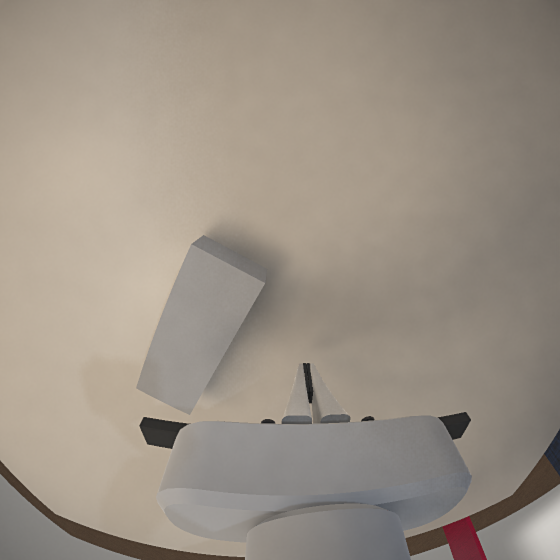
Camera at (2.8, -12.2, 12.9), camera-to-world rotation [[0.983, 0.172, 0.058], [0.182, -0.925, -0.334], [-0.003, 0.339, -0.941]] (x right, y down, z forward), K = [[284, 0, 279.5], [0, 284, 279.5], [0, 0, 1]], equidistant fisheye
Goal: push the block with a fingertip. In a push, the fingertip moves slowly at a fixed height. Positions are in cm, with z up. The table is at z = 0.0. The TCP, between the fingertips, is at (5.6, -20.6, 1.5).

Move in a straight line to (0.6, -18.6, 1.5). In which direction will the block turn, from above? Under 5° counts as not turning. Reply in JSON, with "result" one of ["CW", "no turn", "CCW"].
{"result": "CCW"}

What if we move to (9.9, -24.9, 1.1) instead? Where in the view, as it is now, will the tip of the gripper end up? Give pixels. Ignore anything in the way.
(354, 424)

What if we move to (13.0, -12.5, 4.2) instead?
(518, 257)

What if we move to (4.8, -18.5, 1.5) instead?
(298, 330)
